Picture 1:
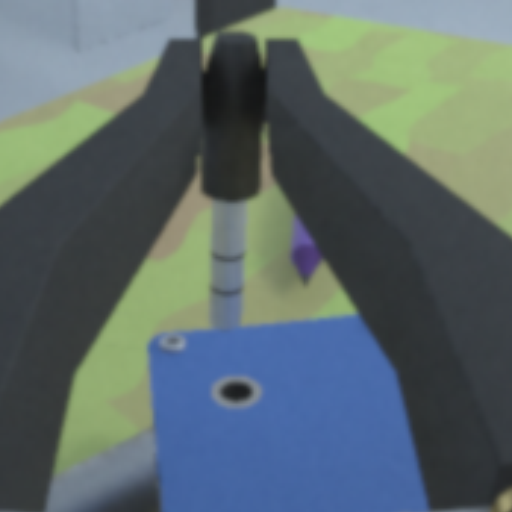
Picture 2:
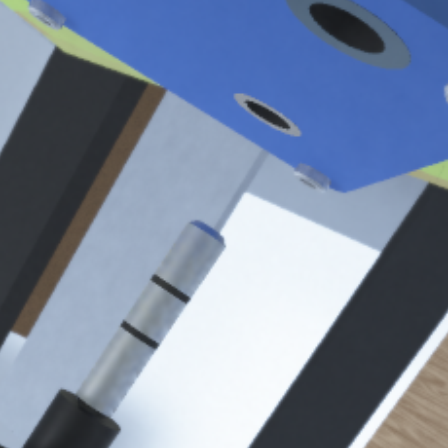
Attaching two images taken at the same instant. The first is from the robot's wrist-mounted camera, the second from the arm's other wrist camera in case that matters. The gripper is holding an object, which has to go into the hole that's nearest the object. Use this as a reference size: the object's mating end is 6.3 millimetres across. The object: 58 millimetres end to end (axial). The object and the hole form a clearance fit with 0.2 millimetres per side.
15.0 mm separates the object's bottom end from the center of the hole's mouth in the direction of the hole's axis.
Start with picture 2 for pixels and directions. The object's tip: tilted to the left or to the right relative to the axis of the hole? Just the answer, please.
right

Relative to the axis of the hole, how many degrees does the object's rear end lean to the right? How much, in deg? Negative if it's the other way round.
-2

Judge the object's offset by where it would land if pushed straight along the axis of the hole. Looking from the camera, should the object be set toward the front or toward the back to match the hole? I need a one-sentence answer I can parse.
It should be set toward the front.

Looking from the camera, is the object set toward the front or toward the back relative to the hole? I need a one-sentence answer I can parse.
It is set toward the back.

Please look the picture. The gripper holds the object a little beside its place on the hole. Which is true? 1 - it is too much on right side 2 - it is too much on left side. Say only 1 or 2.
1

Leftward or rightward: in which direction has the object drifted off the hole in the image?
Rightward
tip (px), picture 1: (225, 324)
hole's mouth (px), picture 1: (236, 391)
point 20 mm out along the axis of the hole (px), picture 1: (235, 312)
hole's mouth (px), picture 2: (267, 114)
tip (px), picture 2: (210, 228)
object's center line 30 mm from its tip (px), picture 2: (90, 409)
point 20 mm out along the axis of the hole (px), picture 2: (182, 255)
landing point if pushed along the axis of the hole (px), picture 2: (274, 125)
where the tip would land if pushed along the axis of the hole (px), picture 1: (226, 382)
